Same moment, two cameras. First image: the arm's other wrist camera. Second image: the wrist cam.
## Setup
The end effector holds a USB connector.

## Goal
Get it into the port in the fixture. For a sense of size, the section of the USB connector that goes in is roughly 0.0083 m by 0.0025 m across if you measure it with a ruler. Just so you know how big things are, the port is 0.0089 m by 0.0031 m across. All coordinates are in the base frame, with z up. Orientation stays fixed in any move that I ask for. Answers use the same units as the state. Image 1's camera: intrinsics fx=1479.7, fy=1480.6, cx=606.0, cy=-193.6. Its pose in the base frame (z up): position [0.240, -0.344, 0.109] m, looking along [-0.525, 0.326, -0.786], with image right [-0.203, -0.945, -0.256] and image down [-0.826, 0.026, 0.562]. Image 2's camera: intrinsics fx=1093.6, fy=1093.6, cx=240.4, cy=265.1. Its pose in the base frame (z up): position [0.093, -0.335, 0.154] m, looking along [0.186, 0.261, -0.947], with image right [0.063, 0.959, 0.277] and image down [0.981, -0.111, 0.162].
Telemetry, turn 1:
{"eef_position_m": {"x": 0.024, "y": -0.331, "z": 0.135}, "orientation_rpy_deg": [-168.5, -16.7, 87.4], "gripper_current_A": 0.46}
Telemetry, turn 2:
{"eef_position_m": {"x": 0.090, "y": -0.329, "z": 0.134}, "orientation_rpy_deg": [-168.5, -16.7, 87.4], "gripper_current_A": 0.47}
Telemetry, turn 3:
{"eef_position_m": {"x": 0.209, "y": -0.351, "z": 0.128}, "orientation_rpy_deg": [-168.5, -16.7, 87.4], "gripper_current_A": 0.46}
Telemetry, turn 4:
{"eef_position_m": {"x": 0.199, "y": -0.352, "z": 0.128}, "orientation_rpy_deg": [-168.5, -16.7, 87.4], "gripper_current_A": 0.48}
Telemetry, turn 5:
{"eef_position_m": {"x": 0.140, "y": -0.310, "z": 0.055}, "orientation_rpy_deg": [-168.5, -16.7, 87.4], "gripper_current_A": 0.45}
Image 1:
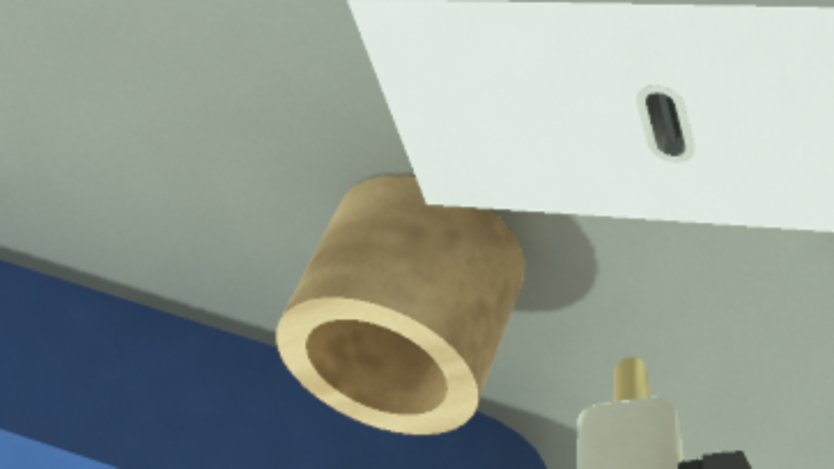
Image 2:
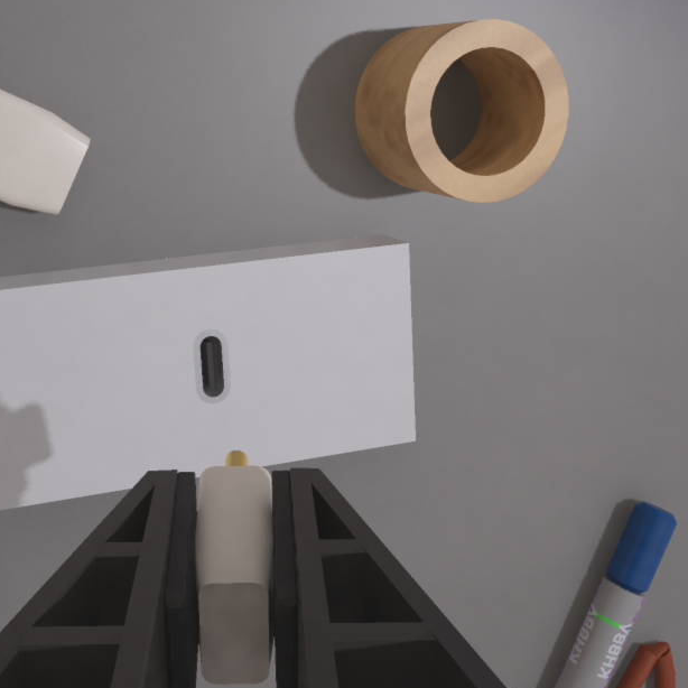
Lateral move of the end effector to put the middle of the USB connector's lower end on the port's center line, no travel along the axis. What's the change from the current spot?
{"x": -0.004, "y": 0.006, "z": 0.000}
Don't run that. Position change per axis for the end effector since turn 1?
{"x": 0.116, "y": 0.021, "z": -0.080}
